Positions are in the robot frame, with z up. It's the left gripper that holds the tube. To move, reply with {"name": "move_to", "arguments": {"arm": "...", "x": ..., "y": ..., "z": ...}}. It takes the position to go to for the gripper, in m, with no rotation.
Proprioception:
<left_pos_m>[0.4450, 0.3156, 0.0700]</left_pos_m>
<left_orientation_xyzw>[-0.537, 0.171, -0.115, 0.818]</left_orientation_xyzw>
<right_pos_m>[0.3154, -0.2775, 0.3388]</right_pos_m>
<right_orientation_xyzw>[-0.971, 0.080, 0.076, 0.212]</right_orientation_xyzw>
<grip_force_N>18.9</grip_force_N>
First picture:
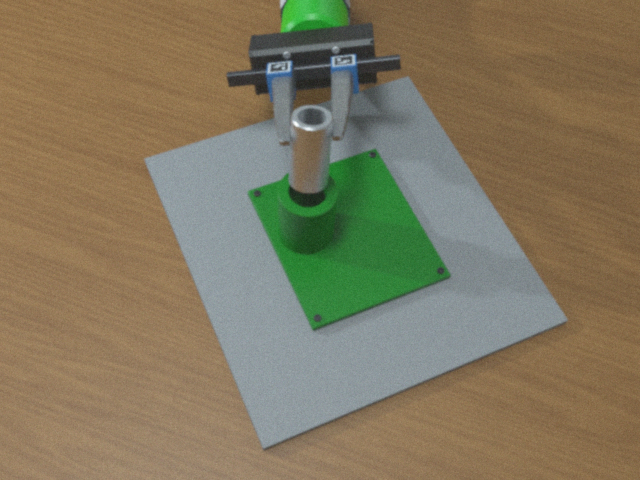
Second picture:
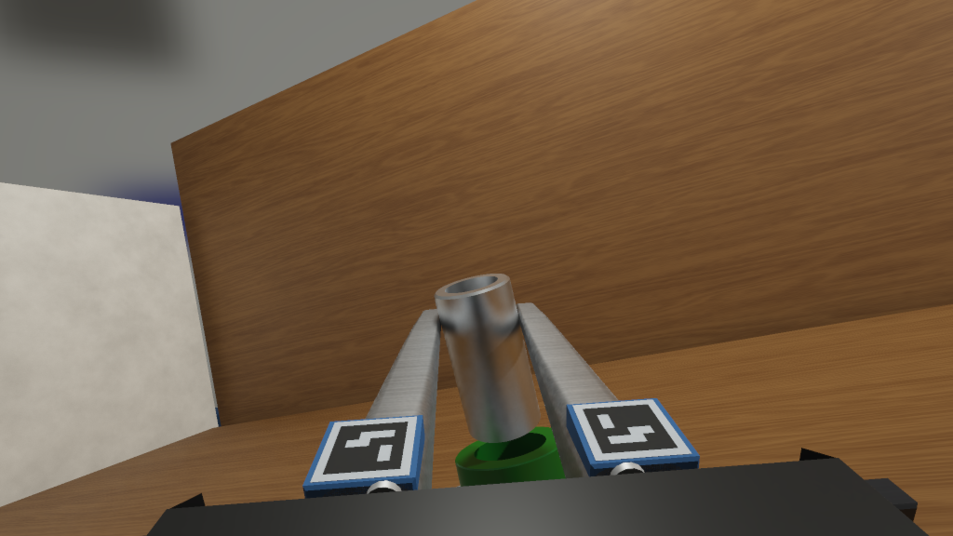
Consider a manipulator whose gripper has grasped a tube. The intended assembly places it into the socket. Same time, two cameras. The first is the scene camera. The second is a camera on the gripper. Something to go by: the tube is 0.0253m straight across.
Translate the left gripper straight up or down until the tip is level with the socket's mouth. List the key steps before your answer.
Now at [0.4450, 0.3156, 0.0700]
Move by [0.0000, 0.0000, -0.0091]
x: 0.4450 + 0.0000 = 0.4450
y: 0.3156 + 0.0000 = 0.3156
z: 0.0700 - 0.0091 = 0.0609
=> {"name": "move_to", "arguments": {"arm": "left", "x": 0.4450, "y": 0.3156, "z": 0.0609}}

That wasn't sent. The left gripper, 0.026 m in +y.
{"name": "move_to", "arguments": {"arm": "left", "x": 0.4450, "y": 0.3416, "z": 0.0700}}
